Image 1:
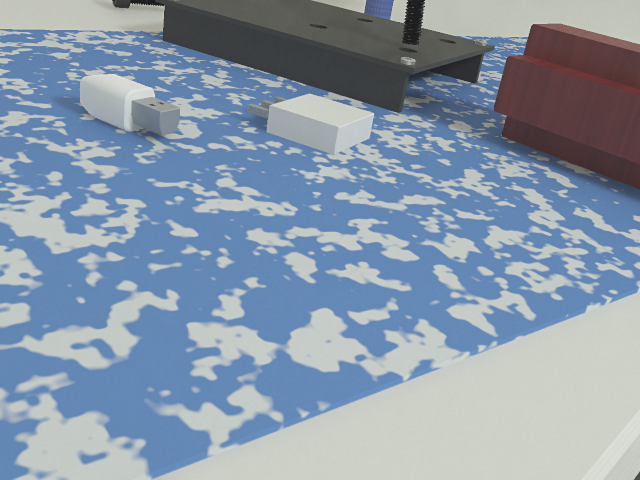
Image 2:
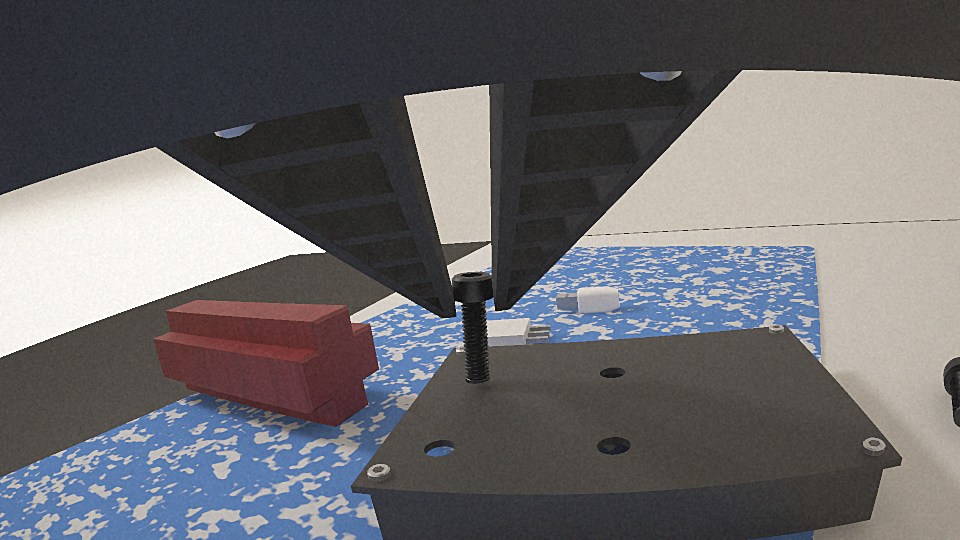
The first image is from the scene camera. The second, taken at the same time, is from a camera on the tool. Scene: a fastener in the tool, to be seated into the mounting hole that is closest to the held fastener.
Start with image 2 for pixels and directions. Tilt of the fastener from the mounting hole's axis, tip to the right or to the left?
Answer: left

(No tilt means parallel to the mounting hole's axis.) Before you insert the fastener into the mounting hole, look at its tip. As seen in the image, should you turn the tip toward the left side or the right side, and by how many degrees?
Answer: The right side, 4.3 degrees

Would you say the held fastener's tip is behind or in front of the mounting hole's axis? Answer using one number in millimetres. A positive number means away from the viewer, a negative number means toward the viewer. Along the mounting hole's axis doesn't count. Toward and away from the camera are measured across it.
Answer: -4.9

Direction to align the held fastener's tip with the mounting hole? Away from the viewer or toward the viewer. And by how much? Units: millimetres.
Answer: 4.9 mm away
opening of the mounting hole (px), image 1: [408, 50]
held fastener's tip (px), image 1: [410, 42]
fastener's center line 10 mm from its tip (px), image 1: [413, 18]
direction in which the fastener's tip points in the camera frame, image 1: [-0.07, 0.89, 0.44]
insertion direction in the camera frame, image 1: [-0.15, 0.89, 0.43]
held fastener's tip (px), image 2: [477, 378]
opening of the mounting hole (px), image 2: [477, 378]
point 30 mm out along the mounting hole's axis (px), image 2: [465, 291]
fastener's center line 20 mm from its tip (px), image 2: [474, 318]
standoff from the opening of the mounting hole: 2.2 mm
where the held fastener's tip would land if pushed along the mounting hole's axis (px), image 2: [478, 384]
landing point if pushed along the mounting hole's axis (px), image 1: [409, 48]

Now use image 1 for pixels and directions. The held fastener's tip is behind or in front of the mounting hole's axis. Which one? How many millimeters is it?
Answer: 4.8 mm behind

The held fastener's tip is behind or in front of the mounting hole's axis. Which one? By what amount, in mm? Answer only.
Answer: 4.8 mm behind
